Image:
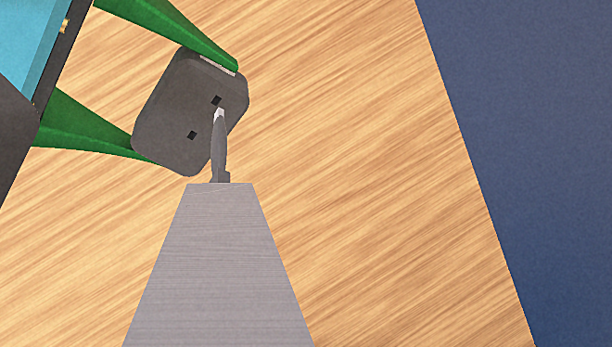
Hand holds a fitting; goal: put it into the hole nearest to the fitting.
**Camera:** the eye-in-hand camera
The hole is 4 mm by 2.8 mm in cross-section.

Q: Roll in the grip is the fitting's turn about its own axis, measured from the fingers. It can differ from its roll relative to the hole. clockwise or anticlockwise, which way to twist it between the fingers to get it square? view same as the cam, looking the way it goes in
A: anticlockwise
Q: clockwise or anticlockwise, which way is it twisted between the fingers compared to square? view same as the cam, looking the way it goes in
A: clockwise
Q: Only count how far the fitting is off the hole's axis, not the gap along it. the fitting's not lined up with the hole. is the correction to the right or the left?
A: to the left
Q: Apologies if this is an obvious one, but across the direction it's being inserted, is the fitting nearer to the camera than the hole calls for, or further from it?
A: nearer
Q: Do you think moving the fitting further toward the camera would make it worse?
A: Yes
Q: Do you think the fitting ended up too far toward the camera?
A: Yes
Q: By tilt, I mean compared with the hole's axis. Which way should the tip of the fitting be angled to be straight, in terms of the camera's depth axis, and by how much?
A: Toward the camera, 2°
